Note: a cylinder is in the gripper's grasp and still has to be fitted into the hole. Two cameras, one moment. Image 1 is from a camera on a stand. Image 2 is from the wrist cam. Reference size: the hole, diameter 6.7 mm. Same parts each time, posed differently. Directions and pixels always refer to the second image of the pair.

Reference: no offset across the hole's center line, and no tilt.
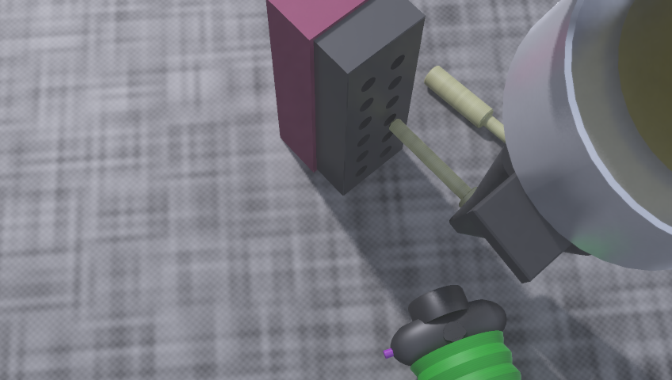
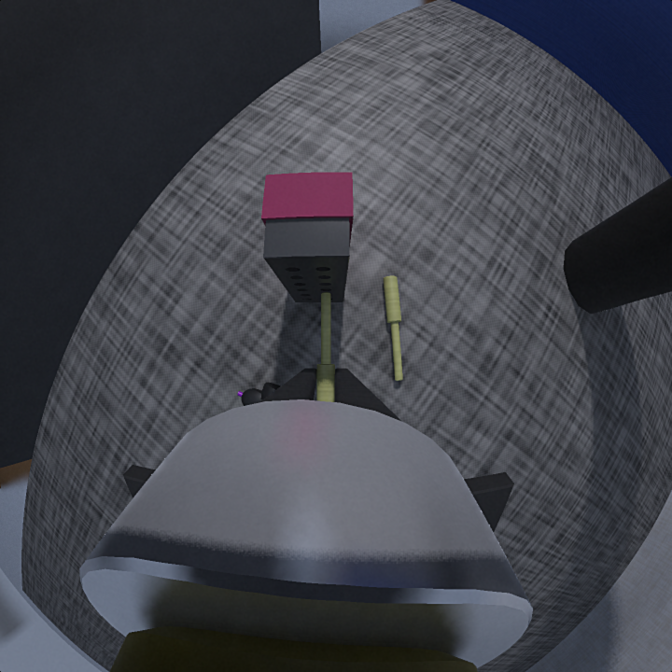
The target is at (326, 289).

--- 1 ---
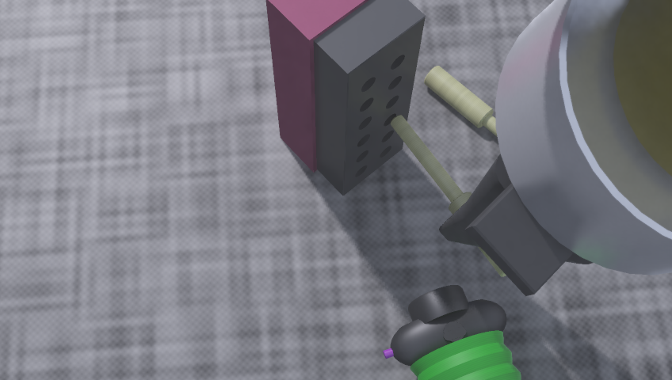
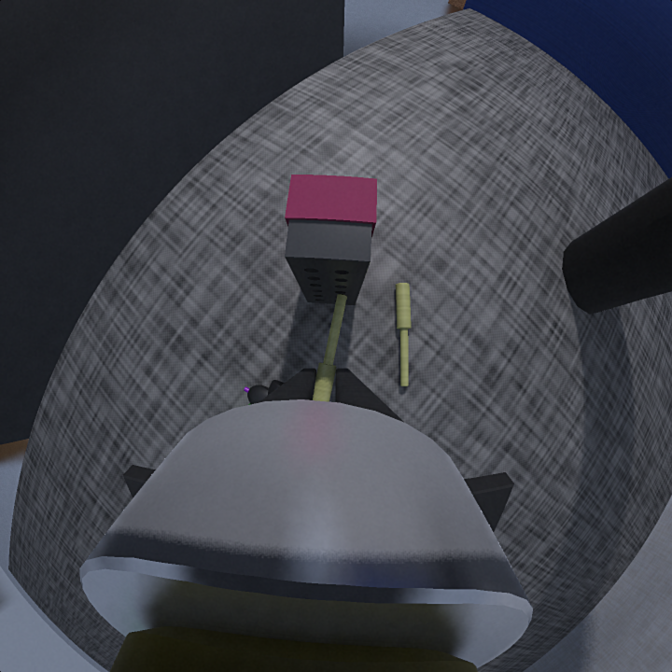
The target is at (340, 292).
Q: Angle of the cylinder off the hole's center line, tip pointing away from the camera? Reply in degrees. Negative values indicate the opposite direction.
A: 0
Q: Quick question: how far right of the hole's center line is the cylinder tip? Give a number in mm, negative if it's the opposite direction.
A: 1.3
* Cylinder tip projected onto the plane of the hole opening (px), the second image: (342, 292)

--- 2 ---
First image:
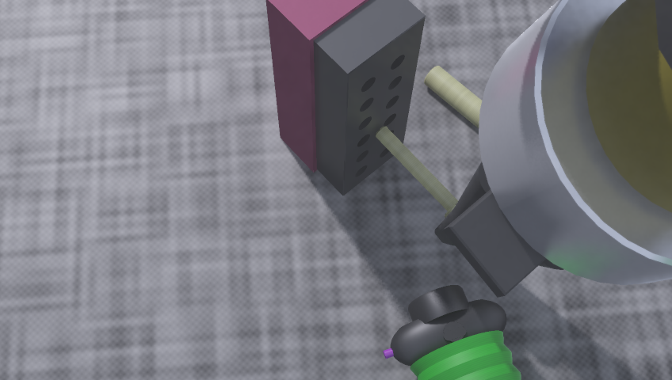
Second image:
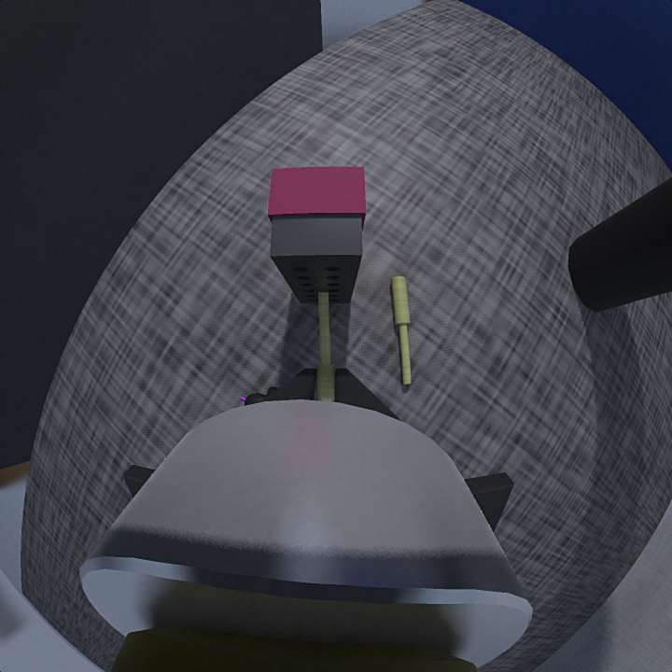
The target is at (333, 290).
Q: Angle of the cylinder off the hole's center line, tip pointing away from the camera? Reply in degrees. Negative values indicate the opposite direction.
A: -7
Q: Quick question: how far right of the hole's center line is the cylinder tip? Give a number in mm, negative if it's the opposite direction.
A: -5.7
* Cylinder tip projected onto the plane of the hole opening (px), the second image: (323, 291)

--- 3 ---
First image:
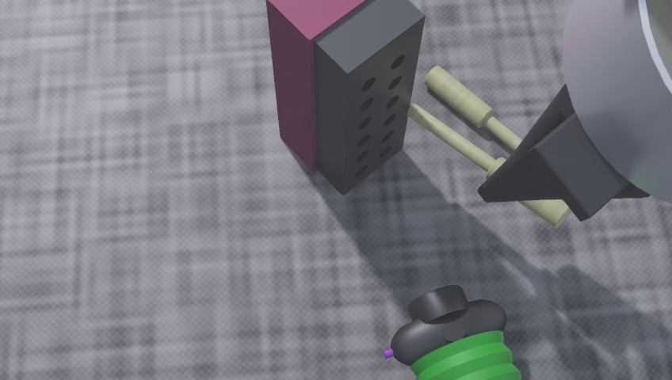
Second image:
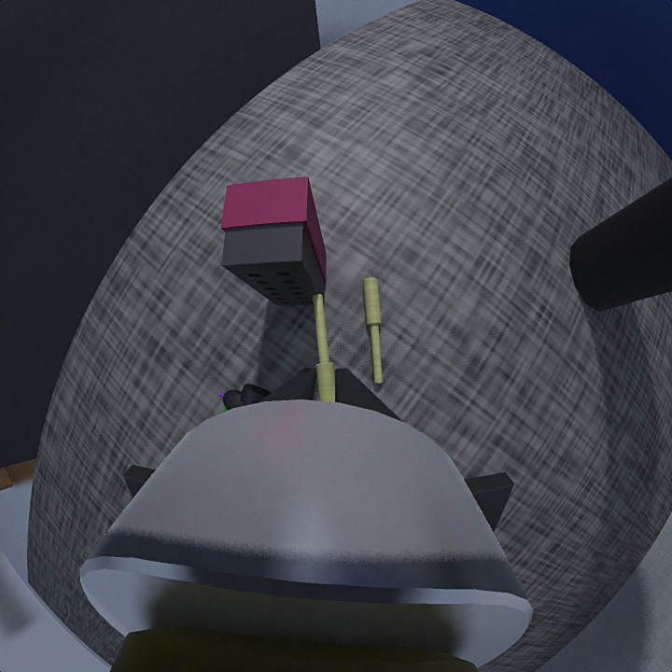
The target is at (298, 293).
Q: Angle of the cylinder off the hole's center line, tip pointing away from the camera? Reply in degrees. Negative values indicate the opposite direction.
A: 6
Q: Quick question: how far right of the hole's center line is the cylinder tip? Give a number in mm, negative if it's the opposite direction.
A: 11.3
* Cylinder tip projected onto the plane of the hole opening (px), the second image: (317, 294)
